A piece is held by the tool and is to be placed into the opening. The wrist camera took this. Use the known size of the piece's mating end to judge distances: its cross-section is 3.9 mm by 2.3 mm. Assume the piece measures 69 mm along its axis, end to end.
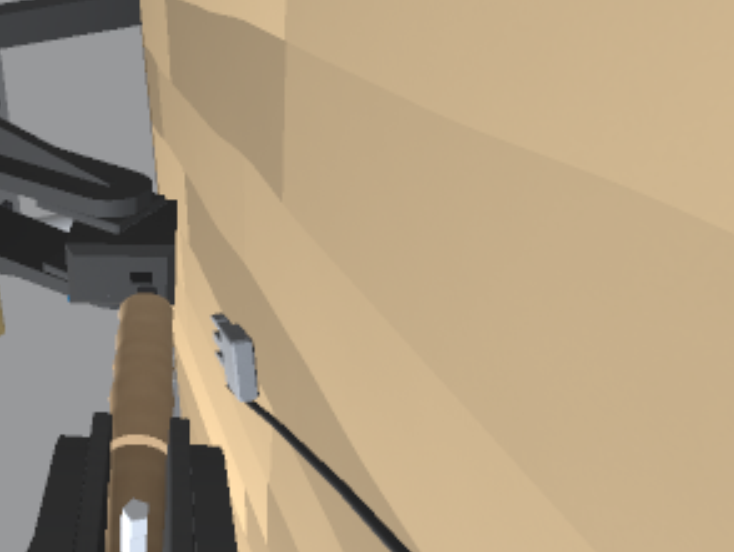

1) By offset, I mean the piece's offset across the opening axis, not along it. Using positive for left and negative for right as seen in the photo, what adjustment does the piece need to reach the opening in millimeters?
+1.5 mm
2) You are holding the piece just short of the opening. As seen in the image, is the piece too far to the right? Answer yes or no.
Yes
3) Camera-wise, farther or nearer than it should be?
Nearer
